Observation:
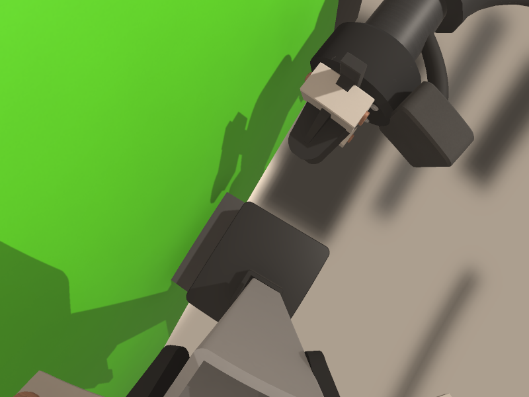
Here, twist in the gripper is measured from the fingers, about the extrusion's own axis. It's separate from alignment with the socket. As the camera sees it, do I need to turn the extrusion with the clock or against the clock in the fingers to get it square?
against
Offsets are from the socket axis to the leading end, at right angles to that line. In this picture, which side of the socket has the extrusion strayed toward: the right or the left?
It has strayed toward the right.
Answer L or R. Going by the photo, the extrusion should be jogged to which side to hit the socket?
L
